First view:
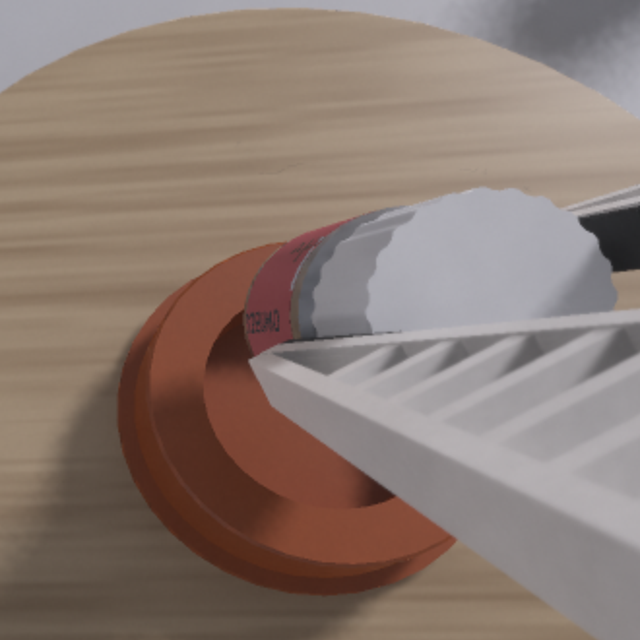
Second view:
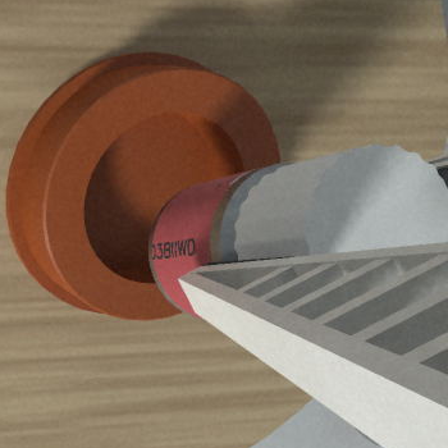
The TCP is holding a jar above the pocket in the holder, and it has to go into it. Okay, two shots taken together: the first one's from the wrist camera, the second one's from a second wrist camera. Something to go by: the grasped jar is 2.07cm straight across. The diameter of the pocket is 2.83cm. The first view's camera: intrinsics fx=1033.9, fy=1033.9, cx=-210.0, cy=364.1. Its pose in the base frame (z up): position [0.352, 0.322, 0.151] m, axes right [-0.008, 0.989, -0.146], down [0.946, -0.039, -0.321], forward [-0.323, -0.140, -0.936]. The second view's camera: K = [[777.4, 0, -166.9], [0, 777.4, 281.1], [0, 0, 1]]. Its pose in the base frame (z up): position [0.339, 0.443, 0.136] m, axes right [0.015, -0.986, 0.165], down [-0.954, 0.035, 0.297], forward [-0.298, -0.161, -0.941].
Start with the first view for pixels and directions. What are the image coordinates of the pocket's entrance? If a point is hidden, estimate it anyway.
(325, 394)

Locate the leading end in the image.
(331, 318)

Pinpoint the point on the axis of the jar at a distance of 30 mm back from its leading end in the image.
(471, 306)

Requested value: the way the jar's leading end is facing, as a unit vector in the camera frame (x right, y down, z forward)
[0.12, -0.01, 0.99]

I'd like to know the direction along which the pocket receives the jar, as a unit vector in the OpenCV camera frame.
[0.15, 0.32, 0.94]

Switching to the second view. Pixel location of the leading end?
(204, 252)

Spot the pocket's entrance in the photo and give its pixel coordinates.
(165, 200)

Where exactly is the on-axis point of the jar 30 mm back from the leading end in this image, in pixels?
(363, 234)

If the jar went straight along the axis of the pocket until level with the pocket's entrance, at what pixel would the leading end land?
(168, 237)

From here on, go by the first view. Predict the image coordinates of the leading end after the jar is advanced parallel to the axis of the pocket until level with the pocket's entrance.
(304, 347)

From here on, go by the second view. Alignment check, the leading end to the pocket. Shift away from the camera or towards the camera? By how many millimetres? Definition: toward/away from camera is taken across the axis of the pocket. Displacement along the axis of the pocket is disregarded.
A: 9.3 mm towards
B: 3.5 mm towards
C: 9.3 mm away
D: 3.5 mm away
B

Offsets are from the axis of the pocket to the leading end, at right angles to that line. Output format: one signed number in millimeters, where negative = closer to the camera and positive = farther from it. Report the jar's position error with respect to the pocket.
3.5

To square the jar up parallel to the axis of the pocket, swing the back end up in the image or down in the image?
down

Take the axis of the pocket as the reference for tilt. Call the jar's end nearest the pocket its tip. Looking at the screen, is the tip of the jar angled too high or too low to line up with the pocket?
Too low

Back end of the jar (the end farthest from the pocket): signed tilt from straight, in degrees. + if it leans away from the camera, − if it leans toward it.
-8°

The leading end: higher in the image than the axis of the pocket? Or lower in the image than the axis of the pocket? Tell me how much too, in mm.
lower, 5.3 mm

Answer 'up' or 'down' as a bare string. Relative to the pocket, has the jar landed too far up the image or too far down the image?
down
